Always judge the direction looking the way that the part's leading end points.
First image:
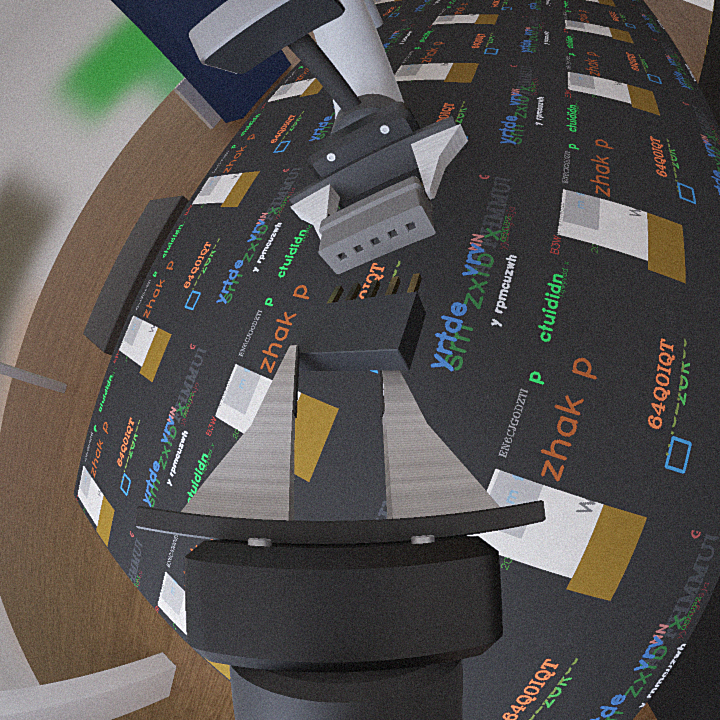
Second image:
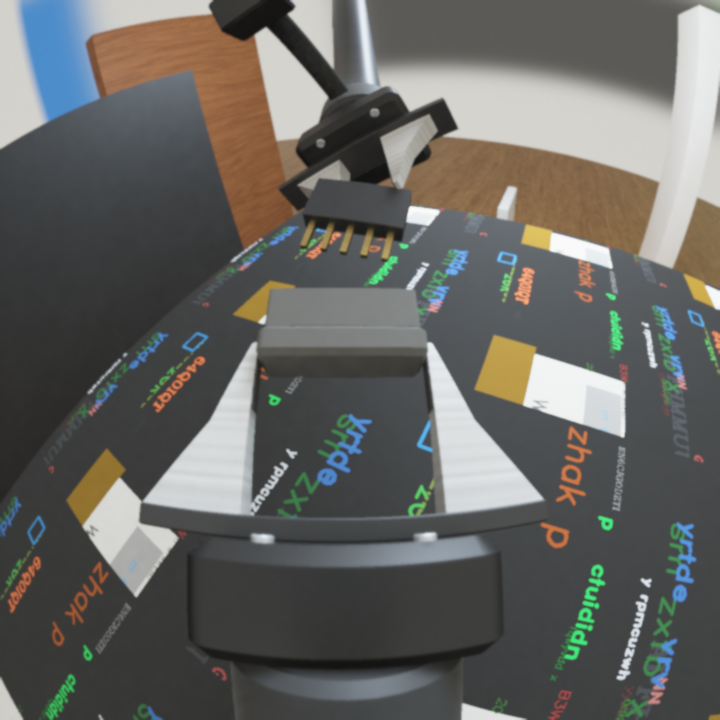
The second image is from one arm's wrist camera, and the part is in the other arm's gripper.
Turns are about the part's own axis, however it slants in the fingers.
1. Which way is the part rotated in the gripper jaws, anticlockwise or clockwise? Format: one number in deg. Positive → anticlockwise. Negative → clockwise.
30
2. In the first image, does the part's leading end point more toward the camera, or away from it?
away
